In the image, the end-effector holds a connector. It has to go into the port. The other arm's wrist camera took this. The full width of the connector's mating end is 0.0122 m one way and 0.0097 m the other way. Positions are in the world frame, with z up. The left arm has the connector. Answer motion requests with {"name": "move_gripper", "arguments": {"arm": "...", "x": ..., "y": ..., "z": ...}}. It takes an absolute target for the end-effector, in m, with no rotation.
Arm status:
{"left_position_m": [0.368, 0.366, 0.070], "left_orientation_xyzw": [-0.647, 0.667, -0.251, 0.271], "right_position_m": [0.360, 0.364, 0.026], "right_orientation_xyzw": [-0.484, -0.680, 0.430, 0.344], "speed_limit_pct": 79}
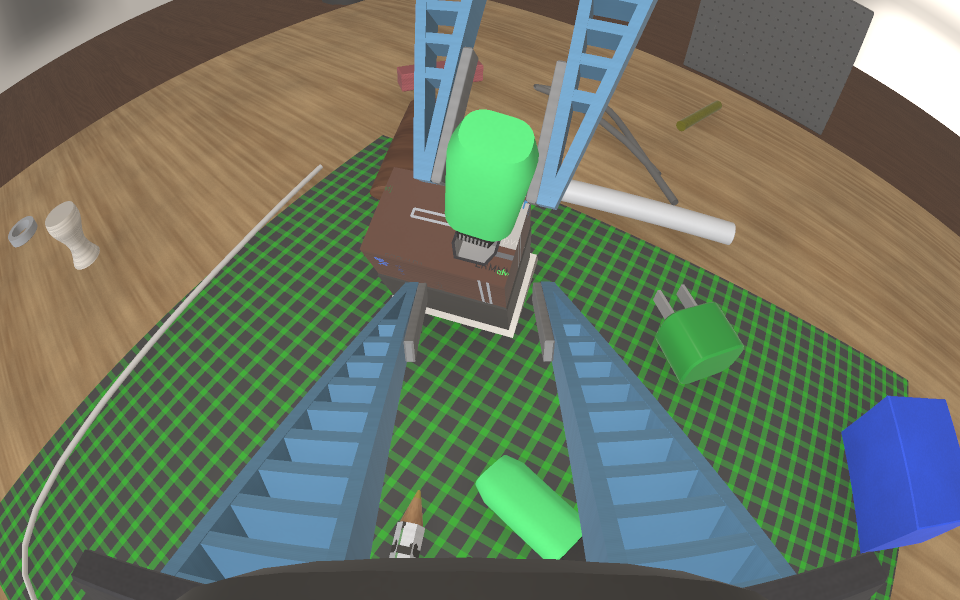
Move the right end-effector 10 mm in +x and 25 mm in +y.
{"name": "move_gripper", "arguments": {"arm": "right", "x": 0.370, "y": 0.389, "z": 0.026}}
